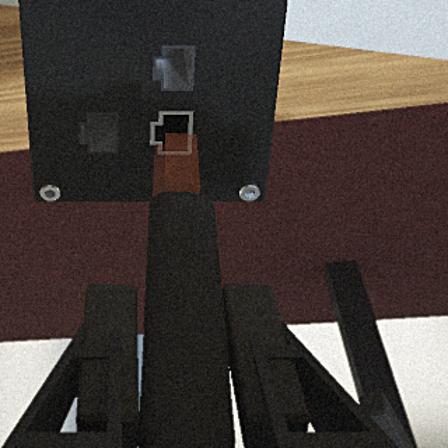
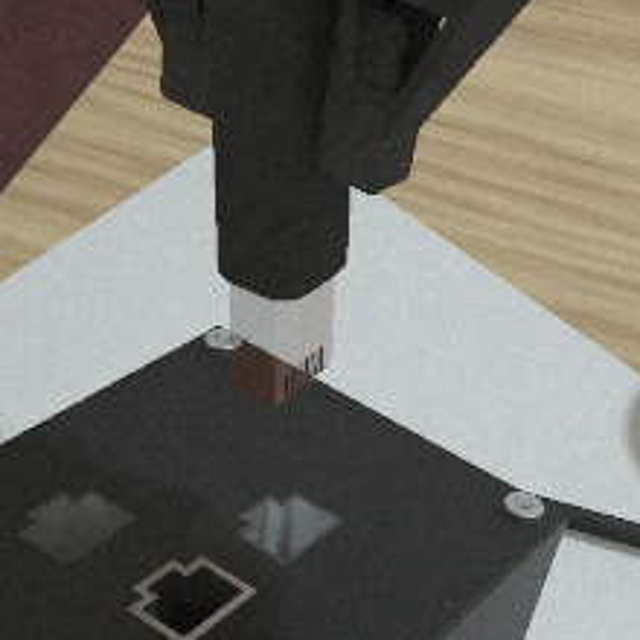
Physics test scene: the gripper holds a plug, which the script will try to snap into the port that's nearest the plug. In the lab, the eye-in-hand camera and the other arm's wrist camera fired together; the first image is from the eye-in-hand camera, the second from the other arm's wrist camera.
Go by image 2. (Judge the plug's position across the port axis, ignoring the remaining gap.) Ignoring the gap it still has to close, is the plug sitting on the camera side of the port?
Yes
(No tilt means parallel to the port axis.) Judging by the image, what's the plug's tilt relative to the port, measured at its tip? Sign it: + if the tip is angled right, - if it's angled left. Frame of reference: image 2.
7.0°
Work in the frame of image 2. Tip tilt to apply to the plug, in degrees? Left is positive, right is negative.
+7.0°
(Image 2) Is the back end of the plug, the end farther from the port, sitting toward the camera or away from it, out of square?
Toward the camera
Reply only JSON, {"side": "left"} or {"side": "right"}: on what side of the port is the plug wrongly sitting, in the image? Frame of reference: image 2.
{"side": "left"}
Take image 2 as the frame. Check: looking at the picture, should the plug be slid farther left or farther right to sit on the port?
Farther right
